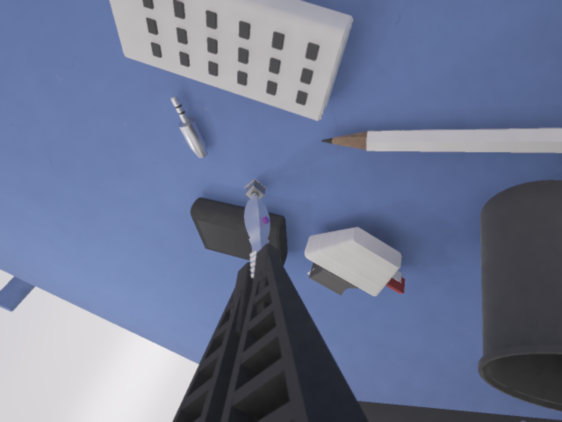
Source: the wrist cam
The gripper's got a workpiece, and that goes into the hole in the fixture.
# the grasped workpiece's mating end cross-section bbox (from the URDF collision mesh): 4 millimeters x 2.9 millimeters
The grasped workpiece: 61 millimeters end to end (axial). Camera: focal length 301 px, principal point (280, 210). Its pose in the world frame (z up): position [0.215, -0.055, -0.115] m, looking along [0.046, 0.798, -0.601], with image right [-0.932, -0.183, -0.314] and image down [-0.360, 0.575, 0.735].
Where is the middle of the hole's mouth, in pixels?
(255, 195)

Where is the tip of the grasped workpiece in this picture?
(254, 195)

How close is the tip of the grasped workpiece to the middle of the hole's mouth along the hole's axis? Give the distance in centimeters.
0.1 cm

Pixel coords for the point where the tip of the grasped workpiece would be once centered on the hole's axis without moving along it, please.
(254, 195)

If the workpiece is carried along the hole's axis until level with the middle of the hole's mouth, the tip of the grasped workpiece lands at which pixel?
(254, 195)

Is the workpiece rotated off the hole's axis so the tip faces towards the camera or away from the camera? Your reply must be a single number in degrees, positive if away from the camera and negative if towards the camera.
-8

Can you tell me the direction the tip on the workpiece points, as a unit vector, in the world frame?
[0.38, 0.27, -0.89]

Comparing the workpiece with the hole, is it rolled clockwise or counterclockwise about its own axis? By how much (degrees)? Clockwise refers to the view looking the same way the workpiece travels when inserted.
Unclear from this view: somewhere between 35° clockwise and 3° counterclockwise. A closer look or another angle would help.

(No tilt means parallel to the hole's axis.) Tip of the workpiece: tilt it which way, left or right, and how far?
9° to the right

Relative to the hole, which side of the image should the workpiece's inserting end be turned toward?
Right

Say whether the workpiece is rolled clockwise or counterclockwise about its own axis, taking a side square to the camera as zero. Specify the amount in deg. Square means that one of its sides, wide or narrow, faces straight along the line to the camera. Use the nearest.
Can't tell exactly from this view: probably between 30° counterclockwise and 68° counterclockwise. A closer look or another angle would help.

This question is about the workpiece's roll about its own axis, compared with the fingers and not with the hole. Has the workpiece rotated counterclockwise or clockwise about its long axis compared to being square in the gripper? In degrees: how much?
Hard to tell from this view: somewhere between 47° clockwise and 9° clockwise. A closer look or another angle would help.

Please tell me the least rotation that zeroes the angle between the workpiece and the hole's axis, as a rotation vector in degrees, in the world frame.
[7, 8, 5]

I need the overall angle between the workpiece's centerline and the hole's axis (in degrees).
12°
